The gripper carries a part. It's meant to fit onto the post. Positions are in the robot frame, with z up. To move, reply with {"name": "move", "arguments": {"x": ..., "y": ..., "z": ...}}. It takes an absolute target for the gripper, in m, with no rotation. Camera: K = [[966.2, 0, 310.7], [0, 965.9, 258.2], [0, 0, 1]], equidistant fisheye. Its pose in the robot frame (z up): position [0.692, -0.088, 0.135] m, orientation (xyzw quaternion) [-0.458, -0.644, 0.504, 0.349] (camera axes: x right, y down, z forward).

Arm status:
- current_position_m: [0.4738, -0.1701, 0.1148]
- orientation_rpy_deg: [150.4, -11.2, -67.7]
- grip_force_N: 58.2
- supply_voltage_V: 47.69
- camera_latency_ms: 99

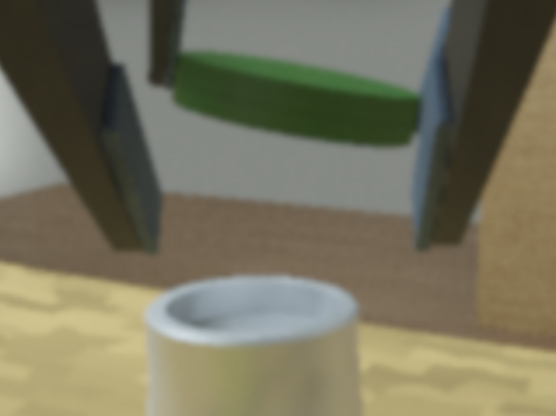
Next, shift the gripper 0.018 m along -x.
{"name": "move", "arguments": {"x": 0.4558, "y": -0.1701, "z": 0.1148}}
